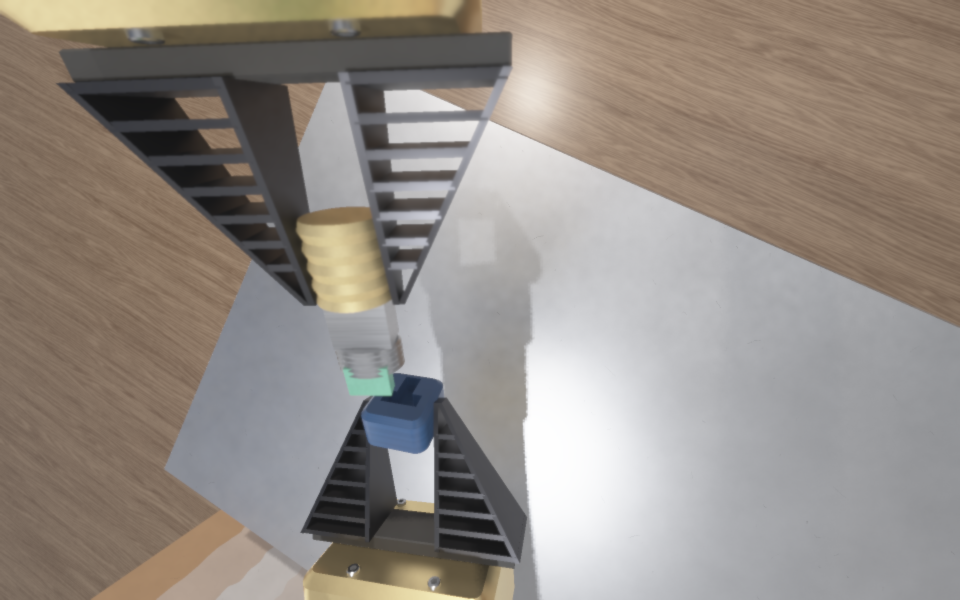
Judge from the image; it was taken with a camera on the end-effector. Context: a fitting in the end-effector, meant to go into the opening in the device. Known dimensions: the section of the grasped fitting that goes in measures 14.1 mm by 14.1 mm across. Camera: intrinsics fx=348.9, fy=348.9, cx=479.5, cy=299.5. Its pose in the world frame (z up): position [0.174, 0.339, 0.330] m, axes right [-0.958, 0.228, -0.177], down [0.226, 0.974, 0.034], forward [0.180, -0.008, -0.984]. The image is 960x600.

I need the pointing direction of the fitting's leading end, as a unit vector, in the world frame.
[0.26, 0.86, -0.44]
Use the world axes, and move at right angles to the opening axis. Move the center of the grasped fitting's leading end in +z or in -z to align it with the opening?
-z
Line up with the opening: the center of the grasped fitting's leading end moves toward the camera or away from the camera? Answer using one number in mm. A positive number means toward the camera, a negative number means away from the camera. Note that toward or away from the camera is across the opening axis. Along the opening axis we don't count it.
-16.0
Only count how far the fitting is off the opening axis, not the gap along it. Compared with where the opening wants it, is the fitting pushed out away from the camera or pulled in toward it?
Pulled in
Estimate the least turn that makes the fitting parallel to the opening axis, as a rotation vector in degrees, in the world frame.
[0, 0, 0]
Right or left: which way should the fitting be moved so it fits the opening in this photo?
right
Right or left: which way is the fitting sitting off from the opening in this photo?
left
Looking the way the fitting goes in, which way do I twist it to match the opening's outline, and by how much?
Clockwise, 13°
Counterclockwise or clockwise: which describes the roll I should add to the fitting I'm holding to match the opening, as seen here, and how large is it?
Clockwise, 13°.
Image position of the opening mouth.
(406, 390)
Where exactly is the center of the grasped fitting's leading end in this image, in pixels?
(376, 381)
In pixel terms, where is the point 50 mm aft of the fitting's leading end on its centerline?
(347, 245)
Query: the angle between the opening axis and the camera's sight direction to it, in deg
49°
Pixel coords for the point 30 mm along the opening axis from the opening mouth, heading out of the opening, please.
(396, 331)
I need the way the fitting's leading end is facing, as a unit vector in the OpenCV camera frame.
[0.03, 0.88, 0.47]
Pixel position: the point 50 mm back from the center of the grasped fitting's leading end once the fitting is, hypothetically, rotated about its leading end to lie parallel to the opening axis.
(347, 245)
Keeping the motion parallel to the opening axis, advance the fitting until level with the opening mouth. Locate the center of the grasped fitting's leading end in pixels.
(386, 424)
